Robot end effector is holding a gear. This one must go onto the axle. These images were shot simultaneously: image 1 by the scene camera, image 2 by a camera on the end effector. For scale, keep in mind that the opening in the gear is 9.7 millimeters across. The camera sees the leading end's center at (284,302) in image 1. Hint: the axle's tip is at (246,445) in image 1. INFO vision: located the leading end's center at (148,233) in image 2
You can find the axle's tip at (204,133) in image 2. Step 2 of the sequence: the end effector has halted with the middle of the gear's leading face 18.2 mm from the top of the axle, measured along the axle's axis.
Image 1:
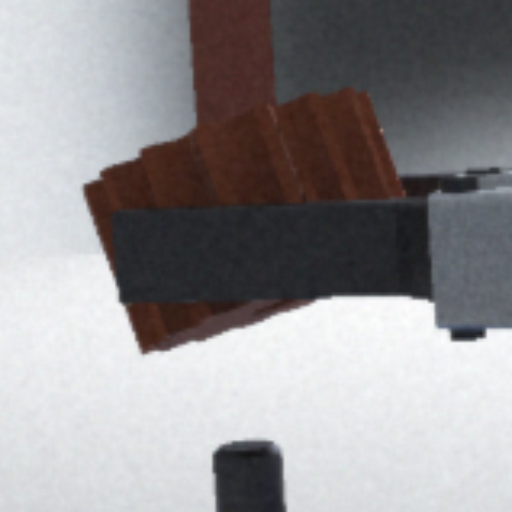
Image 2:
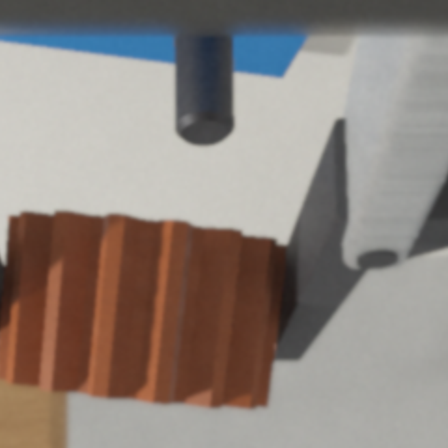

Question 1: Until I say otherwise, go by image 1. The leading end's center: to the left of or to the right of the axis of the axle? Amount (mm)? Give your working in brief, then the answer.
Leading end at (284,302), axle at (246,445)
Gap along the axis ≈ 18.2 mm
Pushed straight on, it lands at (292,432)
Its miss has a component of 46.7 px right
Scale that way ≈ 7.33 px/mm
Offset = 46.7 / 7.33 = 6.4 mm
Answer: right, 6.4 mm

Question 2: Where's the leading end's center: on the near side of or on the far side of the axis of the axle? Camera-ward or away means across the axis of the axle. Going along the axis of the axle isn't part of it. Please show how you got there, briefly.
Image 1: leading end at (284,302), axle at (246,445)
Image 2: leading end at (148,233), axle at (204,133)
Let g be the gap along the axis, d the offset away from image 1's camera, and s the offset to the right in image 1
s ≈ 6.4 mm
In image 1 it looks 19.2 mm out along the axis: 0.98 g + 0.18 d = 19.2
In image 2 it looks -8.5 mm across the axis (right is positive): -0.97 d - 0.23 s = -8.5
Solving: g = 18.3 mm, d = 7.2 mm
Answer: far side

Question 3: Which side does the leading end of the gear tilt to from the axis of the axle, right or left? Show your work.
Leading end at (284,302)
20 mm back along its center line: (234,167)
If it were straight, that would be at (274,158)
The difference has a component of 40.2 px left
At about 7.31 px/mm, that's 40.2 / 7.31 = 5.5 mm
Its back end leans asin(5.5 / 20) = 16° that way, so its leading end points right
Answer: right

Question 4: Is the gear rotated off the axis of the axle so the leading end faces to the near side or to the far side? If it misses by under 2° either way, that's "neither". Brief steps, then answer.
If it were straight, the gear would be seen about 83° from end-on
It's seen about 95° from end-on
Its back end leans 95 - 83 = 12° to the far side, so its leading end points to the near side
Answer: near side
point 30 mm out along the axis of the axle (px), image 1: (231,225)
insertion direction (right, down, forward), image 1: [0.05, 0.99, 0.12]
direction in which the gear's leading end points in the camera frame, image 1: [0.35, 0.94, -0.04]
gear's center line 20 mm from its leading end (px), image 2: (135,367)
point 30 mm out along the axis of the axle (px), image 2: (206,317)
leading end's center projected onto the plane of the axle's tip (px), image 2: (148,120)
